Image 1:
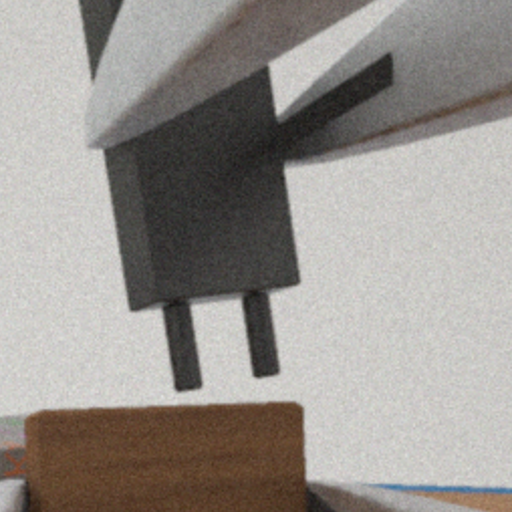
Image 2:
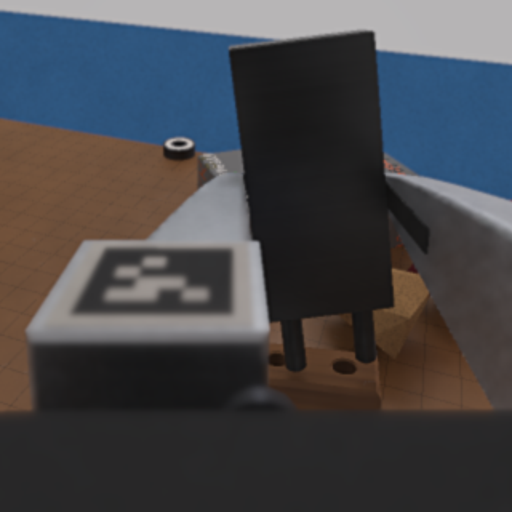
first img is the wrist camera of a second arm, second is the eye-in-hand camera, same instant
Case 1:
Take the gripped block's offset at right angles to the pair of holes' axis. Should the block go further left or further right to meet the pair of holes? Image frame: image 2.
left

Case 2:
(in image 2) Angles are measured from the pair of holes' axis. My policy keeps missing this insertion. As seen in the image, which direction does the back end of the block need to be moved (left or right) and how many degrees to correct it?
Right, 8 degrees

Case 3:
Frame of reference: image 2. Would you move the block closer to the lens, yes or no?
No

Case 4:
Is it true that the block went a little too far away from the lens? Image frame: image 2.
No

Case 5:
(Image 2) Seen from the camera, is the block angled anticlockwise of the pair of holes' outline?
Yes
